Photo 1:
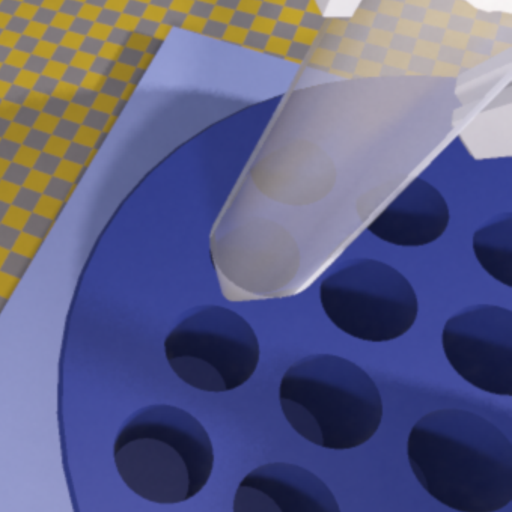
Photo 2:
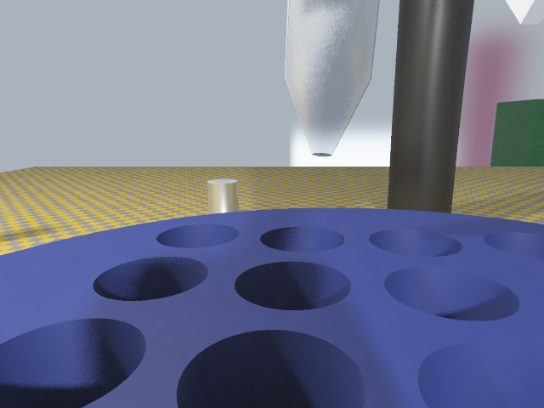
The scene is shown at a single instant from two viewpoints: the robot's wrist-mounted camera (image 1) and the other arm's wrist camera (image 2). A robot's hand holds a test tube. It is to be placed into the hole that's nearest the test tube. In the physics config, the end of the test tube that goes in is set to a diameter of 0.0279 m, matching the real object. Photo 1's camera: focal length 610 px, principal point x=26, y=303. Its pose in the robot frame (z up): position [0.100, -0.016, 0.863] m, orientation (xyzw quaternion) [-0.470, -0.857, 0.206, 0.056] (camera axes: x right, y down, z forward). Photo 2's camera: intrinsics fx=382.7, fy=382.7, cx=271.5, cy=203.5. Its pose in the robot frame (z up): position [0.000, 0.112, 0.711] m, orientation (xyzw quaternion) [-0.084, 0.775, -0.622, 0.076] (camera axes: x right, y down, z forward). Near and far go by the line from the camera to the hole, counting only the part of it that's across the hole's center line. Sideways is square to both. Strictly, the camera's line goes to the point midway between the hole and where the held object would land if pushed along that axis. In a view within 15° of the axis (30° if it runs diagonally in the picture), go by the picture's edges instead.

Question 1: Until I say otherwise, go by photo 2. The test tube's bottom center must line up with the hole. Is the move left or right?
left
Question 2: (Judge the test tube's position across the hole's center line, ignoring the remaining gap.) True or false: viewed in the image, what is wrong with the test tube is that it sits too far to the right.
True
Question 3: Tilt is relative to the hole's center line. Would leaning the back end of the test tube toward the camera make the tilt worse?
Yes
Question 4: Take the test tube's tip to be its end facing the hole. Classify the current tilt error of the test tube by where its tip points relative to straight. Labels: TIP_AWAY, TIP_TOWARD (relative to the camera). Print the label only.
TIP_AWAY
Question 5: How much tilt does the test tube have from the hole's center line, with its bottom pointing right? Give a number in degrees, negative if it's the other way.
-3
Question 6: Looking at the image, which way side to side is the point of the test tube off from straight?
Left
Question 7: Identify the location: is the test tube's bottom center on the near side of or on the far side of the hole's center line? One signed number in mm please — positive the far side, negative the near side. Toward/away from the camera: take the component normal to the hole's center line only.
1.3
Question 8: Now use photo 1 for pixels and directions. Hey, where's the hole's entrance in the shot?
x=211, y=347
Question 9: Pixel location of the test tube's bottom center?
x=233, y=290
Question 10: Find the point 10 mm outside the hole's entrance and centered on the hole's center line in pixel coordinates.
x=217, y=336
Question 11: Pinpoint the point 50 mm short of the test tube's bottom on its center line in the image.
x=308, y=189
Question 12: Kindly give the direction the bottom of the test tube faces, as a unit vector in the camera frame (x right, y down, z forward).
[-0.01, 0.41, 0.91]
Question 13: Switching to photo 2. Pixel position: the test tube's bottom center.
x=321, y=154
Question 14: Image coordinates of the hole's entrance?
x=302, y=238
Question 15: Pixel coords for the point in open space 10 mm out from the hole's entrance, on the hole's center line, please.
x=302, y=211
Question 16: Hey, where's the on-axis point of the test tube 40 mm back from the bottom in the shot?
x=331, y=28
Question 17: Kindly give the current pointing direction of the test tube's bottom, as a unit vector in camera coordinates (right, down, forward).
[-0.03, 0.95, 0.31]
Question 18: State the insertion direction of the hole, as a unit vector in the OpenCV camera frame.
[0.01, 0.98, 0.21]
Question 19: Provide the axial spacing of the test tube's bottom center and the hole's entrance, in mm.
29.8 mm
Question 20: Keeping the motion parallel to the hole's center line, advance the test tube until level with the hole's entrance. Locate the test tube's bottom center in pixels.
x=320, y=237
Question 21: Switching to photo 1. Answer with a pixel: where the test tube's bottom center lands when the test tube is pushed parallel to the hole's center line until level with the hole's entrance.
x=214, y=328
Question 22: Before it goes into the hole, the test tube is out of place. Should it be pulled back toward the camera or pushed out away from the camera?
Pulled back
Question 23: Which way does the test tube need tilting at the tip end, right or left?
Right
